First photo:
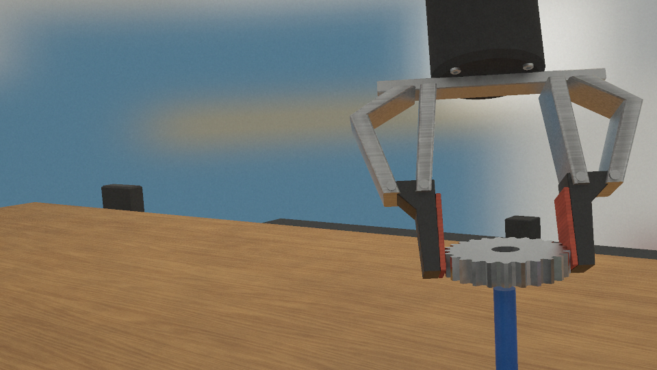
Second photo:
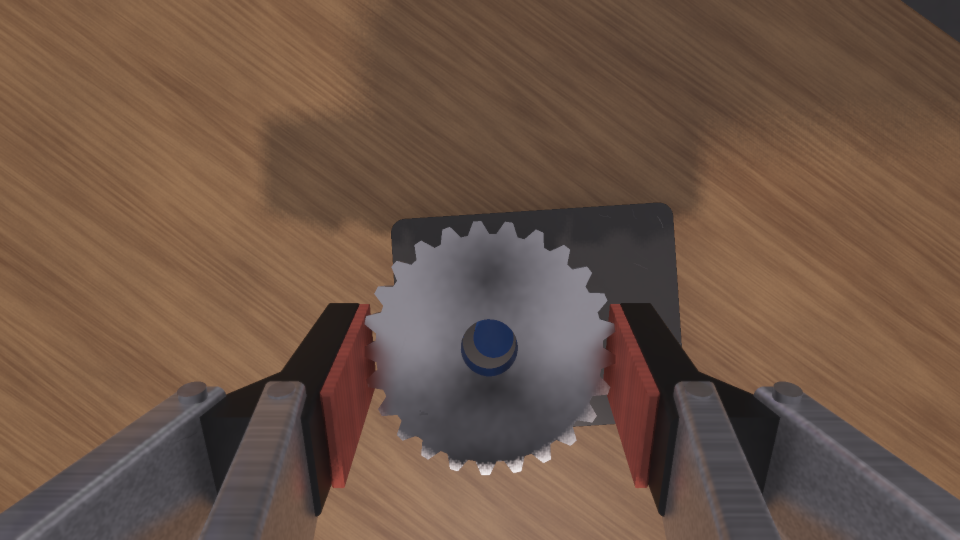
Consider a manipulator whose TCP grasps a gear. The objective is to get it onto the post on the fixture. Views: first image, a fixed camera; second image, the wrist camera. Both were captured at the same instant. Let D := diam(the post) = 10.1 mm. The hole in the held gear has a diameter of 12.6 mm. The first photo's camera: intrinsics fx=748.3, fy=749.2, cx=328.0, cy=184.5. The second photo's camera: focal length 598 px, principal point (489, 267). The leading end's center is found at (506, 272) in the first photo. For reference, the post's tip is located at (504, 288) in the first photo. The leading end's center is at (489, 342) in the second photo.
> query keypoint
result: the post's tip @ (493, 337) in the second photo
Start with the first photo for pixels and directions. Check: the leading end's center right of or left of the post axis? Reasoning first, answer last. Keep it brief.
Leading end at (506, 272), post at (504, 288)
Gap along the axis ≈ 7.4 mm
Pushed straight on, it lands at (506, 288)
Its miss has a component of 2.2 px right
Scale that way ≈ 2.25 px/mm
Offset = 2.2 / 2.25 = 1.0 mm
=> Right

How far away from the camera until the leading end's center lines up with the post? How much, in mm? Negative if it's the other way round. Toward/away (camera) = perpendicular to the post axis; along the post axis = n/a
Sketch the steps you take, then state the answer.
Leading end at (506, 272), post at (504, 288)
Gap along the axis ≈ 7.4 mm
Pushed straight on, it lands at (506, 288)
Its miss has a component of 0.2 px farther from the camera
Scale that way ≈ 0.58 px/mm
Offset = 0.2 / 0.58 = 0.3 mm
=> -0.3
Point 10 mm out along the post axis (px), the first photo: (503, 266)
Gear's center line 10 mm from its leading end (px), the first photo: (505, 250)
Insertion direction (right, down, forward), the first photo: [0.06, 0.99, 0.12]
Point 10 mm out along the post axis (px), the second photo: (493, 342)
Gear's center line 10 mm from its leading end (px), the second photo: (489, 347)
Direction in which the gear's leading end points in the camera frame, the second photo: [0.00, 0.01, 1.00]
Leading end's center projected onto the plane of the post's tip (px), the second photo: (489, 338)
